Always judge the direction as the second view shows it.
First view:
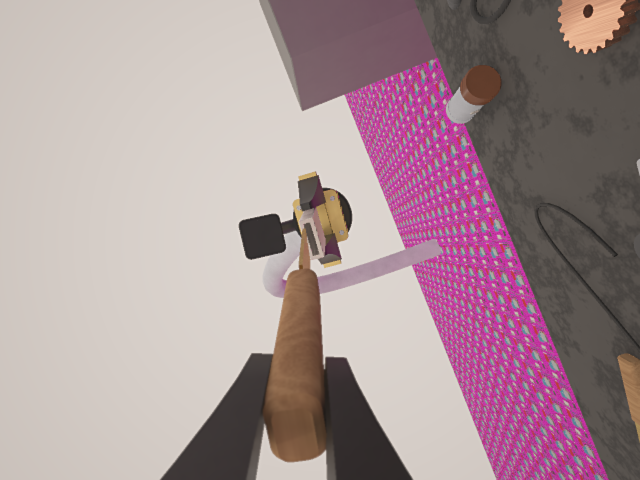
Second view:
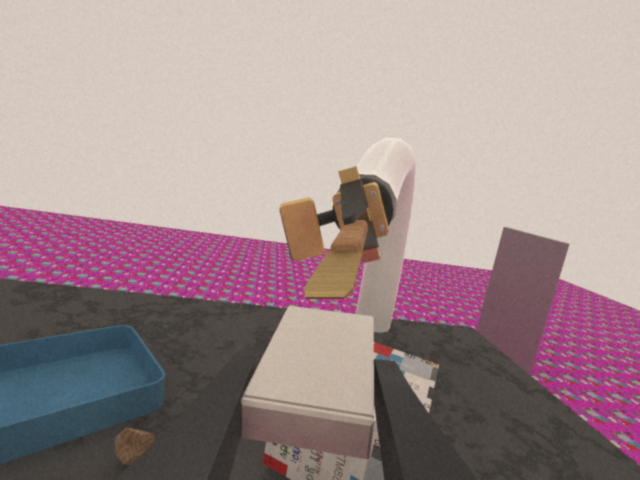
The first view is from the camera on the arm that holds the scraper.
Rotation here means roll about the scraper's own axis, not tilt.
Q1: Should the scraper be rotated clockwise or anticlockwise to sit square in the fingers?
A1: anticlockwise
